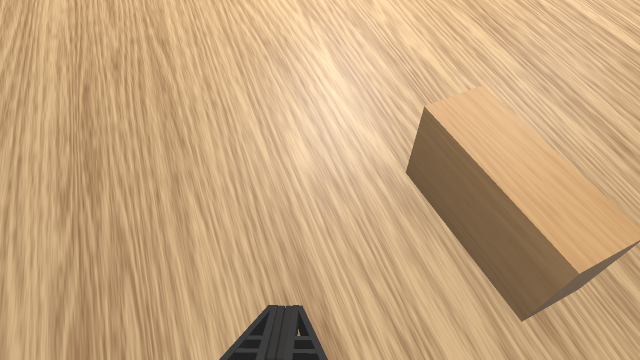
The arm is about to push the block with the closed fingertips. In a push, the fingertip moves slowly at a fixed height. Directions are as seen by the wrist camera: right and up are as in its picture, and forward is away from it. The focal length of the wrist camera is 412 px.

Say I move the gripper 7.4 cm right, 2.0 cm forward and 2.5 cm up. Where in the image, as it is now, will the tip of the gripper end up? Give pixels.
[493, 228]

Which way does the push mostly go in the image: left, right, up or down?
right

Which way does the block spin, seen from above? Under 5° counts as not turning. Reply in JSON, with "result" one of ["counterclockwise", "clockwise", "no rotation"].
{"result": "counterclockwise"}
